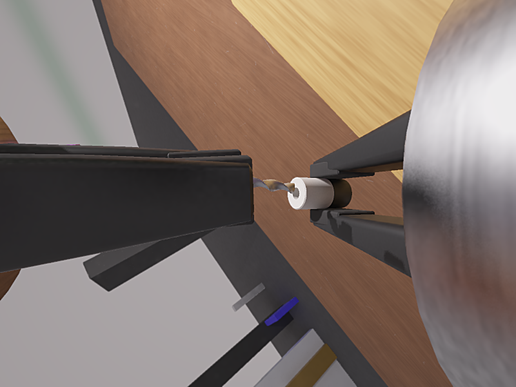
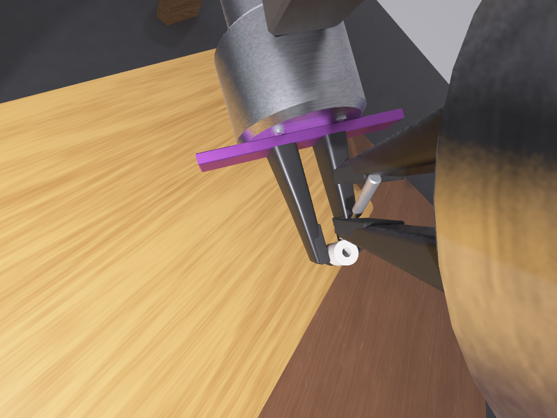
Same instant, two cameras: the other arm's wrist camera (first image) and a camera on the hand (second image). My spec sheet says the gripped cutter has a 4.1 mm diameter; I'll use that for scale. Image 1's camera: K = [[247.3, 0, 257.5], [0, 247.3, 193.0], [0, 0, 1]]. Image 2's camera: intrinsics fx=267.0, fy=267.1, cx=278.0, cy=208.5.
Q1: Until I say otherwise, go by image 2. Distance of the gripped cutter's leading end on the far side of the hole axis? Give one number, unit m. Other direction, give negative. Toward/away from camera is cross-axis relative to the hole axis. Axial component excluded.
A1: -0.0024
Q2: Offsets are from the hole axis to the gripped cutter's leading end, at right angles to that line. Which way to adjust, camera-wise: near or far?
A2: Far.
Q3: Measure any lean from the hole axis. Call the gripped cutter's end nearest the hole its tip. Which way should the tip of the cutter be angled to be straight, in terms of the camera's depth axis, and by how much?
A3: Toward the camera, 6°
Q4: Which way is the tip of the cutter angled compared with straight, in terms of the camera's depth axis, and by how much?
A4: Away from the camera, 6°
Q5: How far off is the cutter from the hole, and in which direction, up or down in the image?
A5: 7.4 mm up
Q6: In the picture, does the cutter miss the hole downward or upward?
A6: It misses upward in the picture.
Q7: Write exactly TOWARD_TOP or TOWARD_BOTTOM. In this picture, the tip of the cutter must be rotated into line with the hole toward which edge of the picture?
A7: TOWARD_TOP
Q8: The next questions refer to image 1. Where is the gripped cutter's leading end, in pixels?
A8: [292, 188]
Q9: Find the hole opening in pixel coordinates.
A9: [295, 193]
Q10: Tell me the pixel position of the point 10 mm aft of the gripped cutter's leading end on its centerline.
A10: [273, 185]
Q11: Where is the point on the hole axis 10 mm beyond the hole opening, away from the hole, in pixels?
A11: [274, 193]
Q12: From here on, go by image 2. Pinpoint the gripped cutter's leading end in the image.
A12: [343, 237]
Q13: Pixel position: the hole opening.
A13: [346, 252]
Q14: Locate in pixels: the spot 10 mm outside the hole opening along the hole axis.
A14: [355, 251]
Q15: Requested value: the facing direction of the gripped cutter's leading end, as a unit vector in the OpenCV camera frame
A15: [0.02, 0.45, 0.89]
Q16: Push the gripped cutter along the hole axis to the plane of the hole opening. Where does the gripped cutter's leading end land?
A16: [338, 238]
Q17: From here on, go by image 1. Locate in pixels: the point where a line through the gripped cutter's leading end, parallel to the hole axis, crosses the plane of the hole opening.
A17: [307, 188]
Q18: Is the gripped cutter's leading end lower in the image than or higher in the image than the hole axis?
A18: Higher
